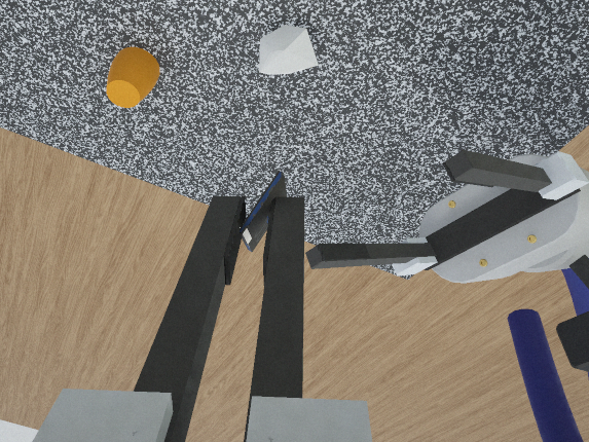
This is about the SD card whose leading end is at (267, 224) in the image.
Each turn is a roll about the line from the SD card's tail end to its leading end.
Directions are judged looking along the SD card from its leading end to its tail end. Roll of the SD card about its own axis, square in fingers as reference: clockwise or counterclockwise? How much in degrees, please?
Counterclockwise, 32°

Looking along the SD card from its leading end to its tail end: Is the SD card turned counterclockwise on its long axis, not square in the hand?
Yes

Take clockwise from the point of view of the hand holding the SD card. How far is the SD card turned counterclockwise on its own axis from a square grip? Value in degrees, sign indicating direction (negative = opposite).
-32
